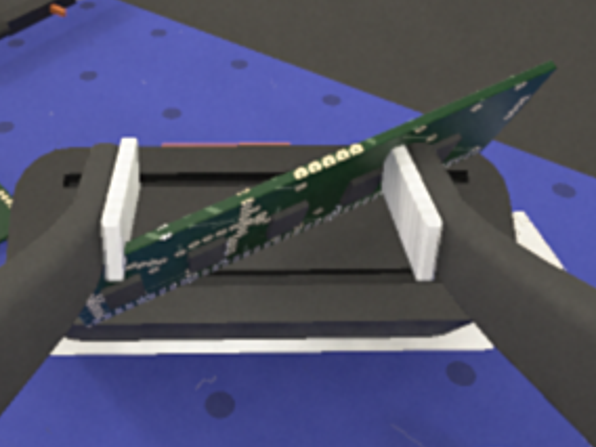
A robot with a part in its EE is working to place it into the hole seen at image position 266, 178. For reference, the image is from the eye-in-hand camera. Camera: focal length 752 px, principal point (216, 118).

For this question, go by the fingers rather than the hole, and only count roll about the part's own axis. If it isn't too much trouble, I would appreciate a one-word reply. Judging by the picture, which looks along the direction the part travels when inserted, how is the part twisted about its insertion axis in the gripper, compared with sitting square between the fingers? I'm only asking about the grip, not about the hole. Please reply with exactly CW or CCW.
CCW
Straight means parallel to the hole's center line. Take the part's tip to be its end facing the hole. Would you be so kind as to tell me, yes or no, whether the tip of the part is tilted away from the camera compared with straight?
No
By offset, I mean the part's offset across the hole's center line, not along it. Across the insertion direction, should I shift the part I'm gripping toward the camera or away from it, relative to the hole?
I should shift it away from the camera.
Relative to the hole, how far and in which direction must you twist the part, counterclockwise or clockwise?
Twist it 24° clockwise.
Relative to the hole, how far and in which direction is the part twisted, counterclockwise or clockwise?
It's twisted 24° counterclockwise.
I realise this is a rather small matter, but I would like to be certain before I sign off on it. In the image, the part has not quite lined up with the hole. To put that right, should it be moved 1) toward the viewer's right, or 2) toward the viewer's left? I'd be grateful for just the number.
2
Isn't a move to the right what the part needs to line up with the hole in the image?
No
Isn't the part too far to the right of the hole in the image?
Yes
